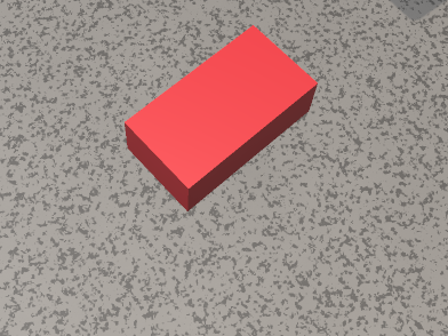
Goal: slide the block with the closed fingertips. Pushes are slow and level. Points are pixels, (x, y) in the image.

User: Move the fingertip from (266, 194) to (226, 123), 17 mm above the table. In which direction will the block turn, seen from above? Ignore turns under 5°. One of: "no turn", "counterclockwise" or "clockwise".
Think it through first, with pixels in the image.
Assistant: In the image, it goes mostly up.
The center of mass is at (221, 116).
The push's line passes through the center of mass.
Pushing up, through the center of mass, slides it with almost no turn.
Answer: no turn
